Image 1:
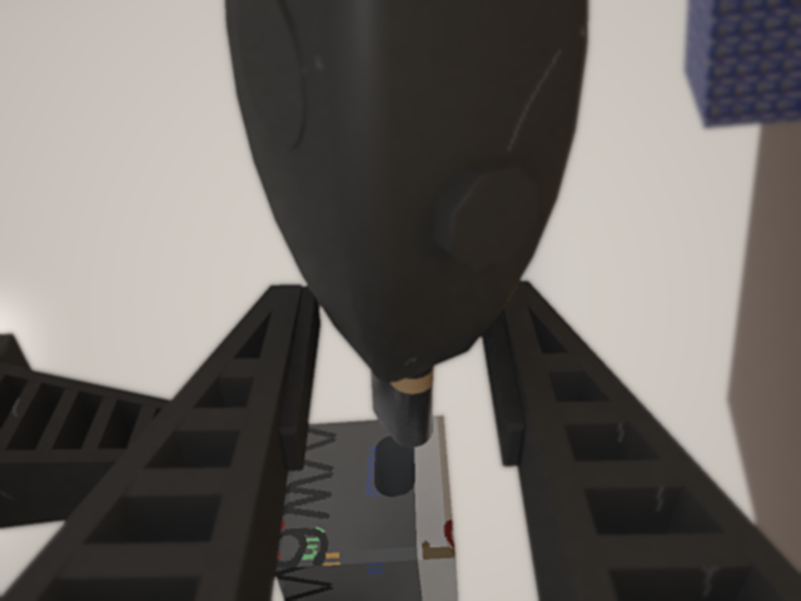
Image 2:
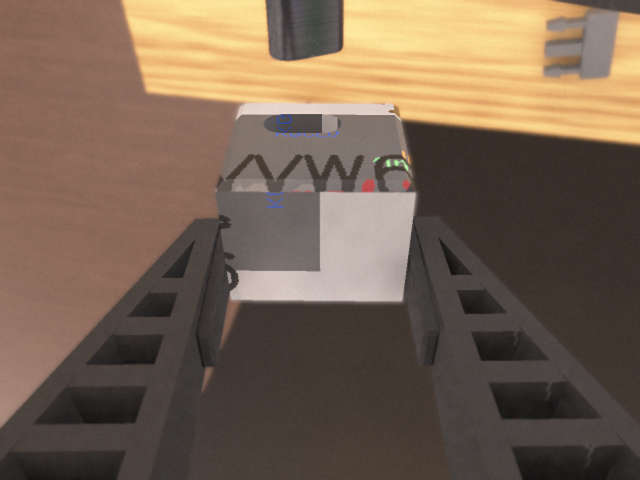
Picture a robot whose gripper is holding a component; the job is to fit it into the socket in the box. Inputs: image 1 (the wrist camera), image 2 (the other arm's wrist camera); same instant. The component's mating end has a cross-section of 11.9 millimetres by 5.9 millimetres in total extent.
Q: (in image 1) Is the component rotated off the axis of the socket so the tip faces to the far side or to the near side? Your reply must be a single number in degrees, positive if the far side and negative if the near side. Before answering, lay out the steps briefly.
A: If it were straight, the component would be seen about 43° from end-on
It's seen about 44° from end-on
Its back end leans 44 - 43 = 1° to the far side, so its tip points to the near side
Answer: -1
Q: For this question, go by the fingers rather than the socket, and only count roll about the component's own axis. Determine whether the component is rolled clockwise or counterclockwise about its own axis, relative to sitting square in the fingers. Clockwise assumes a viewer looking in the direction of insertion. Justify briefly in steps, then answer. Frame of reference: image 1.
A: Across its tip, its midline runs from [385, 428] to [417, 413]
Square in the fingers, that would run from [382, 421] to [420, 420]
So it's rolled about 30° counterclockwise
Answer: Counterclockwise
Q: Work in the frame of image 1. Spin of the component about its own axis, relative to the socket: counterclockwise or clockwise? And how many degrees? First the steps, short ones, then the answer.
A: Across its tip, its midline runs from [385, 428] to [417, 413]
Matched to the socket, that would run from [382, 421] to [420, 420]
So it's rolled about 30° counterclockwise
Answer: 30 deg counterclockwise
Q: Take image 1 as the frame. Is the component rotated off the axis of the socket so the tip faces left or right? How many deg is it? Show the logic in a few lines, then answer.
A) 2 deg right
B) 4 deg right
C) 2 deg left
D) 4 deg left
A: Tip at [401, 420]
50 mm back along its center line: [396, 83]
If it were straight, that would be at [362, 88]
The difference has a component of 34.6 px right
At about 9.54 px/mm, that's 34.6 / 9.54 = 3.6 mm
Its back end leans asin(3.6 / 50) = 4° that way, so its tip points left
Answer: D
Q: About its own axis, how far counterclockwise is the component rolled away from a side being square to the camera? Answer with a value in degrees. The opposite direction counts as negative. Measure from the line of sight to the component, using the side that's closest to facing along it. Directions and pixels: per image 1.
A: +30
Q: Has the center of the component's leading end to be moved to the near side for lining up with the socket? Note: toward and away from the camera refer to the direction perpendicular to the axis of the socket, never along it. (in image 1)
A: No
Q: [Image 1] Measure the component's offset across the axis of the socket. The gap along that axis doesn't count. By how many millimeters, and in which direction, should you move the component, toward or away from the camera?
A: 1.0 mm away from the camera
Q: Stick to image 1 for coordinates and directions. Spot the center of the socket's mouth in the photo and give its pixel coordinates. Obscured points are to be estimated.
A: [394, 464]
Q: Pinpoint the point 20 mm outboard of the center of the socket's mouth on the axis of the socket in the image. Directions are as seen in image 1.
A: [382, 371]
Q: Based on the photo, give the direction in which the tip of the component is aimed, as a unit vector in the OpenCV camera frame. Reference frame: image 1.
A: [0.01, 0.81, 0.58]
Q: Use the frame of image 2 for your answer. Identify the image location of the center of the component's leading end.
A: [307, 52]
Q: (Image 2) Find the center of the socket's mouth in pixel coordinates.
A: [302, 123]
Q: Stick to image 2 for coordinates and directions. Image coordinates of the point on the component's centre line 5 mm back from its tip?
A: [305, 17]
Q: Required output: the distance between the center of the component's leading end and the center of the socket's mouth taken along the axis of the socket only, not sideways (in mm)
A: 10.7
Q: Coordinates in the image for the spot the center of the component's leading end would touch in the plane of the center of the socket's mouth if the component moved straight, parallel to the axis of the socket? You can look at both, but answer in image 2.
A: [308, 117]
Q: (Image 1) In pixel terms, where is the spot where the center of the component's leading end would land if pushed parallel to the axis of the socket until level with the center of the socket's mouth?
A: [407, 468]
